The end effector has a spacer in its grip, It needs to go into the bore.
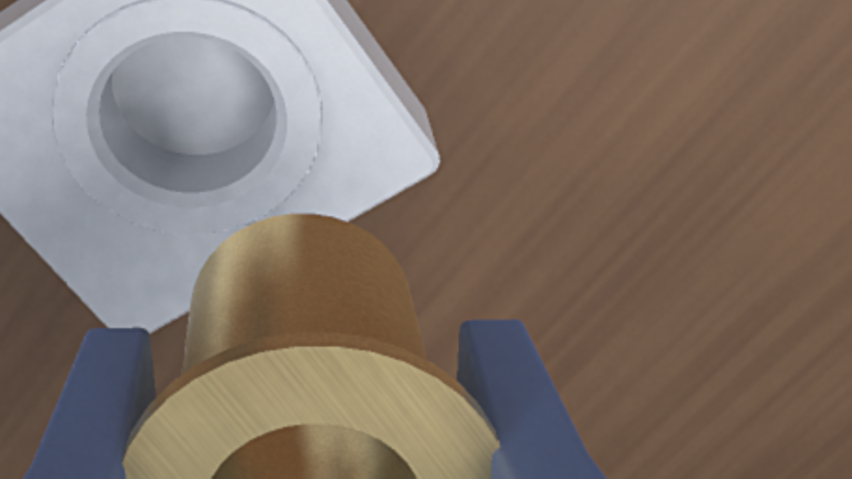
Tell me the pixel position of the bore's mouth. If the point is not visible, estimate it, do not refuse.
(186, 122)
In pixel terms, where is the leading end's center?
(301, 311)
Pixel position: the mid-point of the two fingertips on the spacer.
(305, 391)
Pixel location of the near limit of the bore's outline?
(191, 42)
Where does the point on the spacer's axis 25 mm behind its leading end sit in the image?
(309, 461)
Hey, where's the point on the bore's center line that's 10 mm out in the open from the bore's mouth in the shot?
(181, 152)
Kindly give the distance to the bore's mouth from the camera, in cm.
17.1 cm
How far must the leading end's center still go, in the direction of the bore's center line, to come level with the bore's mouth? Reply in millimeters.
48.2 mm
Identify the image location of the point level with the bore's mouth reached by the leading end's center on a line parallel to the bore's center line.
(295, 125)
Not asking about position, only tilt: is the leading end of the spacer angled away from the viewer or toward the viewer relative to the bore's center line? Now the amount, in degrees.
away, 5°
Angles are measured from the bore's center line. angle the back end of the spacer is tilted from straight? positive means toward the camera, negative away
+5°
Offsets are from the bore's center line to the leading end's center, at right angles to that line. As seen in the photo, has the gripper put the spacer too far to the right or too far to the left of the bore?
It has put it too far to the right.
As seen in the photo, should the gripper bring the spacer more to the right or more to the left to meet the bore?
It should bring it more to the left.
